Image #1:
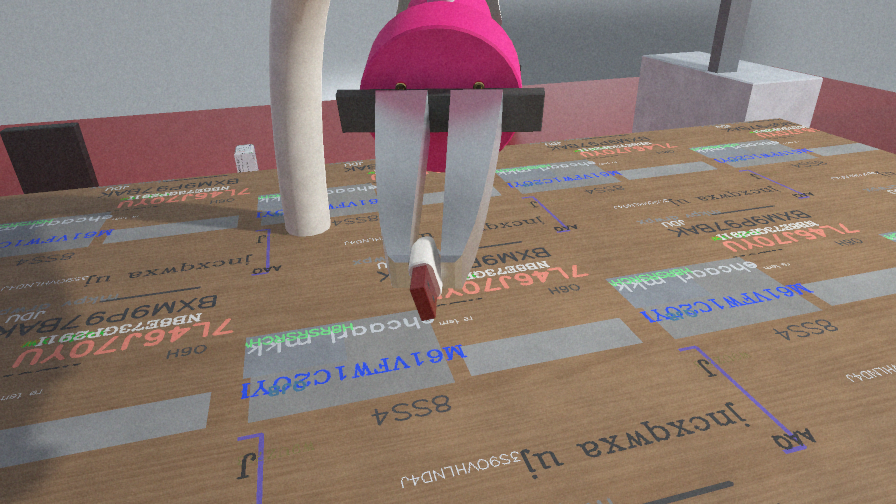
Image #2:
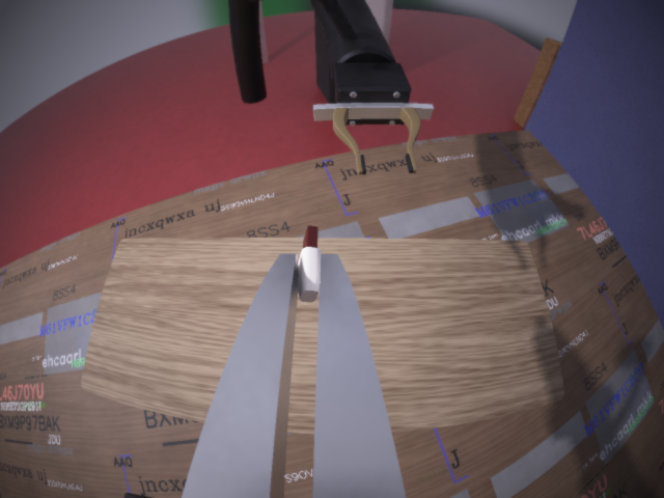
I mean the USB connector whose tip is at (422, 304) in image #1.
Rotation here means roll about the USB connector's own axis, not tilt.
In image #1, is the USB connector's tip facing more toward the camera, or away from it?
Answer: Toward
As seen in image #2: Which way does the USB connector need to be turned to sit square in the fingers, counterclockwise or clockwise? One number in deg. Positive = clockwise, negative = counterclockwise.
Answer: -15
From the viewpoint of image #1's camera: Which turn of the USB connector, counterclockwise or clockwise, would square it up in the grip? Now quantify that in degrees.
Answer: 15 degrees clockwise
